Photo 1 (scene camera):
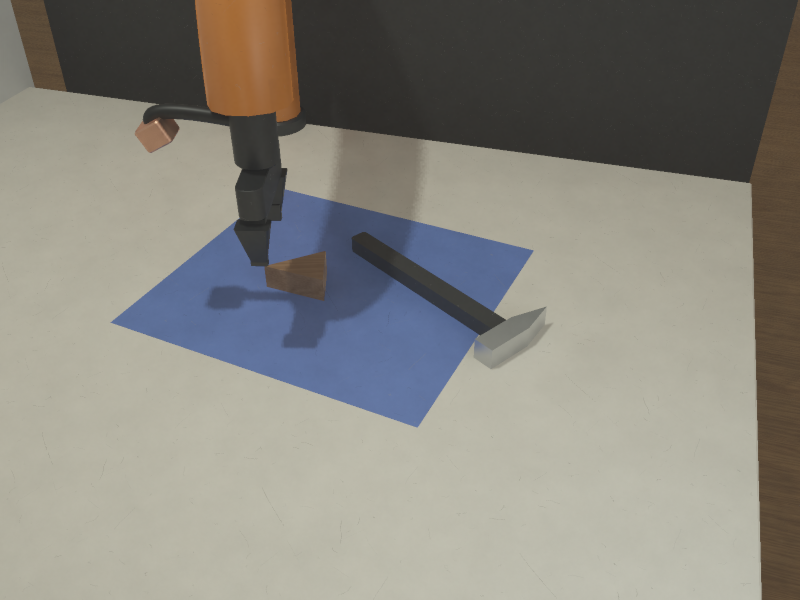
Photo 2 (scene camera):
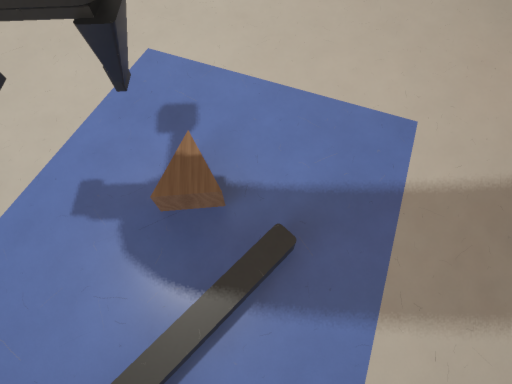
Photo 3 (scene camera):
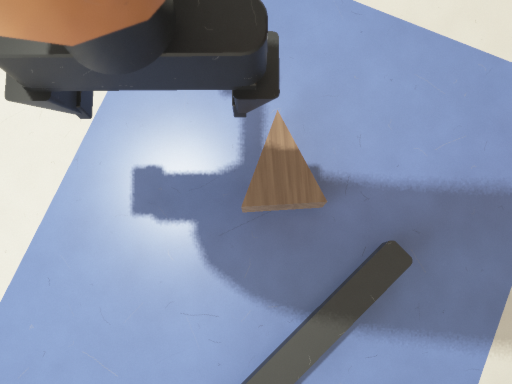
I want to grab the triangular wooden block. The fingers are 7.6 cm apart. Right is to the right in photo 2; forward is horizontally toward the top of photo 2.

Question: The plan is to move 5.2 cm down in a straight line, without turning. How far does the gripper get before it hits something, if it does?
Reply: All the way
